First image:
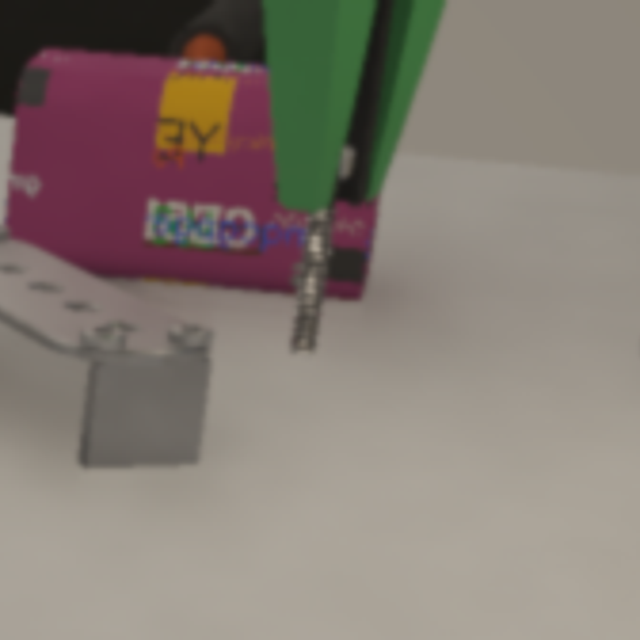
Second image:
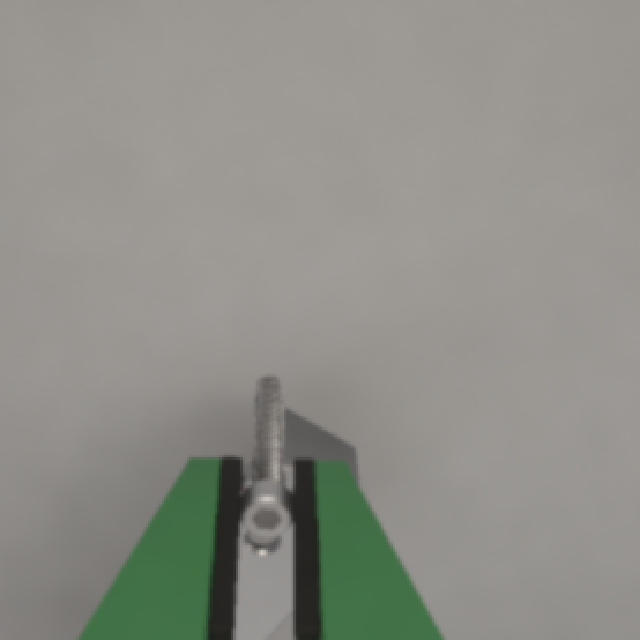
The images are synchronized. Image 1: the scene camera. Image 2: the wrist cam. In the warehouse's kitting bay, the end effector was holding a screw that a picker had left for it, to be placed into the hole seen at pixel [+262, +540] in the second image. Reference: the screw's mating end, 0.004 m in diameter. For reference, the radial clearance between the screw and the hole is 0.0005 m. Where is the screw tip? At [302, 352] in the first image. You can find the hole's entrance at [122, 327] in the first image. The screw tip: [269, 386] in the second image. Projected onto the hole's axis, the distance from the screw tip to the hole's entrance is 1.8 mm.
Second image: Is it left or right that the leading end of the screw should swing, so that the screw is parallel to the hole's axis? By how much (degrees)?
0 degrees

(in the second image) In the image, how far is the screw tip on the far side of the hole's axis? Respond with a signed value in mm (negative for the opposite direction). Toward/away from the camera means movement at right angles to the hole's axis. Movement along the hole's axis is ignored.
-29

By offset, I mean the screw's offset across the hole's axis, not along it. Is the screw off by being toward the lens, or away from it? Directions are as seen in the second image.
Toward the lens, 29 mm.
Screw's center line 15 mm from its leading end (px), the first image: [317, 244]
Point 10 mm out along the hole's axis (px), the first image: [130, 258]
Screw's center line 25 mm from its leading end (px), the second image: [267, 502]
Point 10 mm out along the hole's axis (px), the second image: [261, 583]
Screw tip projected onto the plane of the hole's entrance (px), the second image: [269, 379]
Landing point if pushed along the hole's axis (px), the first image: [300, 365]

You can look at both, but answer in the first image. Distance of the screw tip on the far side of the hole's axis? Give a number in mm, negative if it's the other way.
-15

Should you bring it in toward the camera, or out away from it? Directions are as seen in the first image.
Out away from it

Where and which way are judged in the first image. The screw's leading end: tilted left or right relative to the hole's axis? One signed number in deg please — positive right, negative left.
0
